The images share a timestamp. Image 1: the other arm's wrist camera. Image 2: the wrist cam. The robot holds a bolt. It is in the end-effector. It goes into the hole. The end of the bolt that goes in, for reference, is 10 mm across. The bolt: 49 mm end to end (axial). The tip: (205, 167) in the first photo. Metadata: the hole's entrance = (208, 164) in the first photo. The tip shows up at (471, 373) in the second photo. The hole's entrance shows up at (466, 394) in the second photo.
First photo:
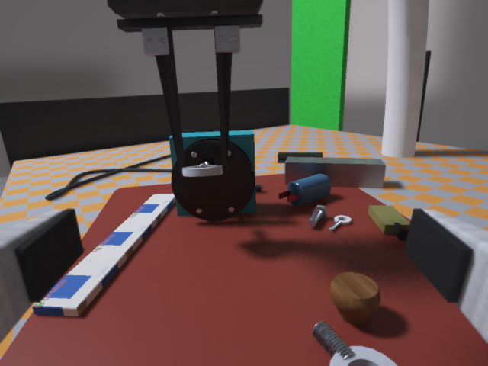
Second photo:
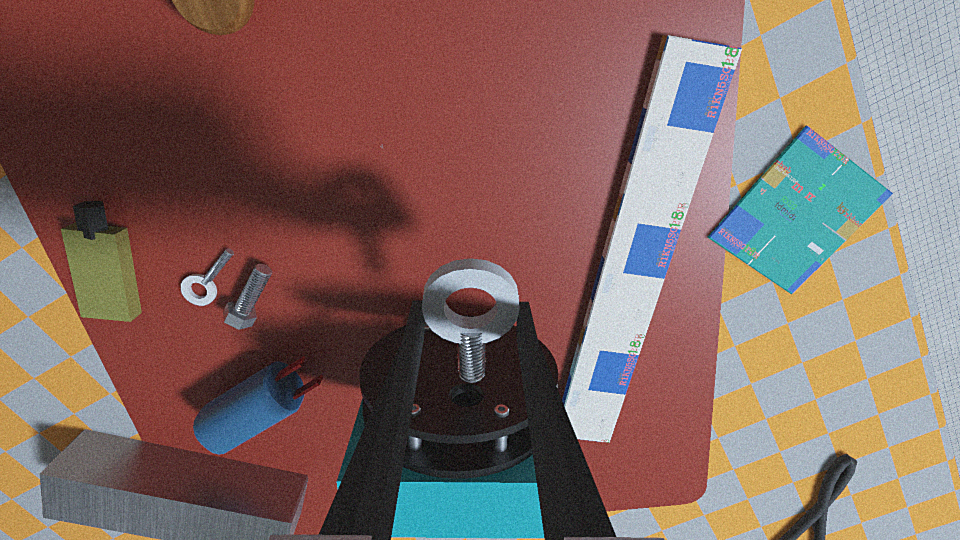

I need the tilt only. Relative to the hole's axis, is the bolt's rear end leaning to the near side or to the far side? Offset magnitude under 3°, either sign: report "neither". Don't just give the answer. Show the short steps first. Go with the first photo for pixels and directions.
If it were straight, the bolt would be seen about 16° from end-on
It's seen about 6° from end-on
Its rear end leans 16 - 6 = 10° to the near side, so its tip points to the far side
Answer: near side

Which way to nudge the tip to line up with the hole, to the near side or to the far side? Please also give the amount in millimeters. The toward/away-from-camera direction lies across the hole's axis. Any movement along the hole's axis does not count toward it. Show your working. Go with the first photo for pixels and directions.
The first photo: tip at (205, 167), hole at (208, 164)
The second photo: tip at (471, 373), hole at (466, 394)
Let g be the gap along the axis, d the offset away from the first photo's camera, and s the offset to the right in the first photo
s ≈ -1.4 mm
In the first photo it looks 3.7 mm out along the axis: 0.26 g + 0.96 d + 0.01 s = 3.7
In the second photo it looks 7.6 mm out along the axis: 0.78 g + 0.59 d + 0.22 s = 7.6
Solving: g = 9.1 mm, d = 1.4 mm
Answer: near side, 1.4 mm
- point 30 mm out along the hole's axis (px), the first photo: (205, 173)
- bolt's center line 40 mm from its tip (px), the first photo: (202, 171)
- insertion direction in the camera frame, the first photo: [-0.04, -0.31, 0.95]
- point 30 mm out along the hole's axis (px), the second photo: (467, 324)
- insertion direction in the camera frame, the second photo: [-0.01, 0.92, 0.40]
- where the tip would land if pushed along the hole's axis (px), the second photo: (471, 393)
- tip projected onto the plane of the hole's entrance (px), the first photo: (206, 164)
